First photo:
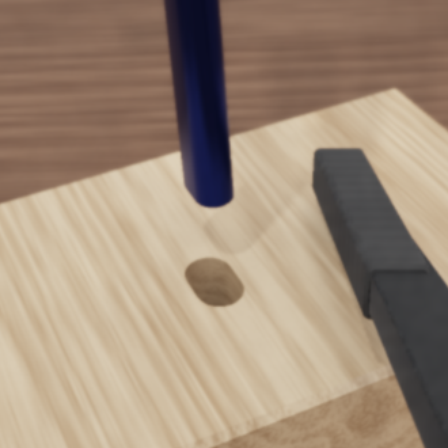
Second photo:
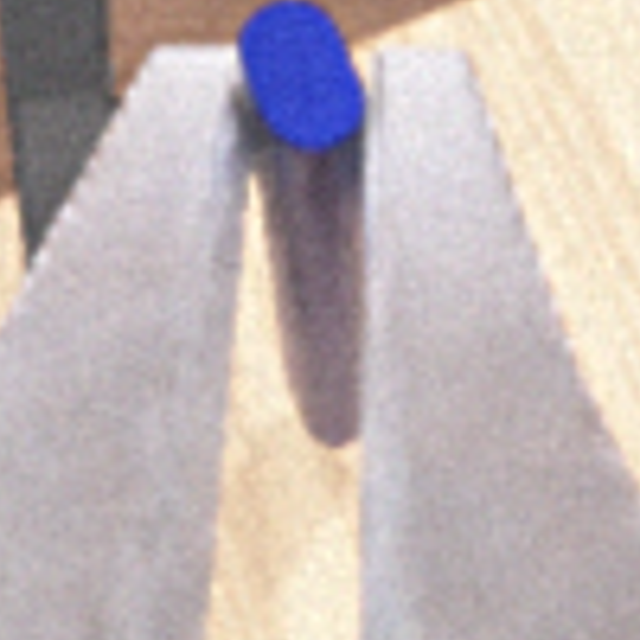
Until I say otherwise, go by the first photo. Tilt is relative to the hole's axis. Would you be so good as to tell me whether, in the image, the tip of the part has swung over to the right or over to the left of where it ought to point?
It has swung 3° over to the right.

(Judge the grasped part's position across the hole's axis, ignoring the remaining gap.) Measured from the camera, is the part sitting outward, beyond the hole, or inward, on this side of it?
Outward

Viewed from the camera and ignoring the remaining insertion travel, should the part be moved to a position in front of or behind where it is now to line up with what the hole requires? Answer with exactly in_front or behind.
in_front

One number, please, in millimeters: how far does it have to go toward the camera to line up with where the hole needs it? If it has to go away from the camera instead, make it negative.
+6.9 mm

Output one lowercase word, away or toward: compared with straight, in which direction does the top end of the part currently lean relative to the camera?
toward

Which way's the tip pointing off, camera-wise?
Away from the camera.

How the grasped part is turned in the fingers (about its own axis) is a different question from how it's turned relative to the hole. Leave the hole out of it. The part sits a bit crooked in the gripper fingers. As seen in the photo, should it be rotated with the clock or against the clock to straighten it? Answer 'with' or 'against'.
with
